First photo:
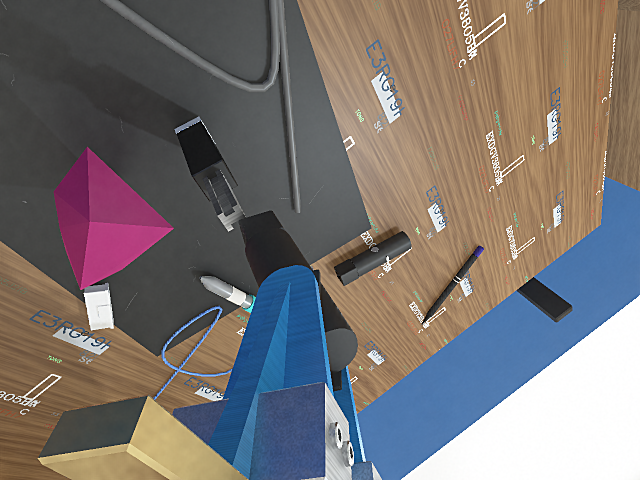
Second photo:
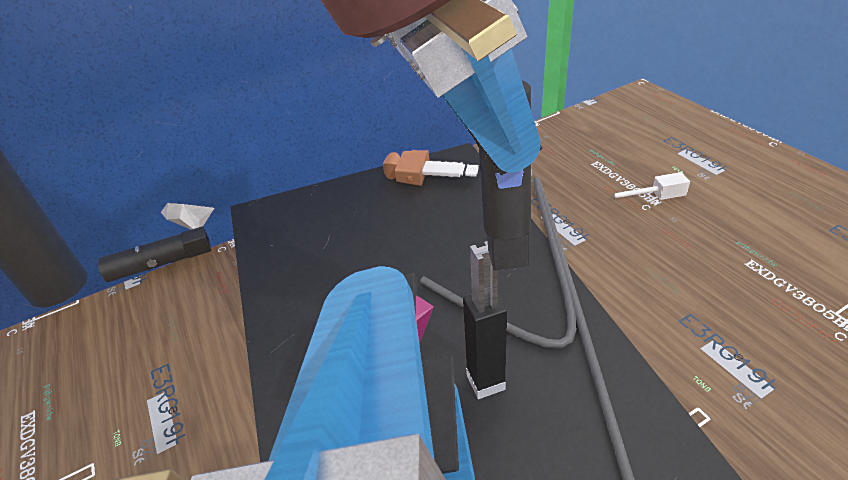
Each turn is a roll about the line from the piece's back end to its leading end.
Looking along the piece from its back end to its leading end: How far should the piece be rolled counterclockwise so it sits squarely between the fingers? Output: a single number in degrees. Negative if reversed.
11.8

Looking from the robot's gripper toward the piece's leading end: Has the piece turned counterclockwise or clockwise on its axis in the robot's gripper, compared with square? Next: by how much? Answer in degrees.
clockwise, 11.8°
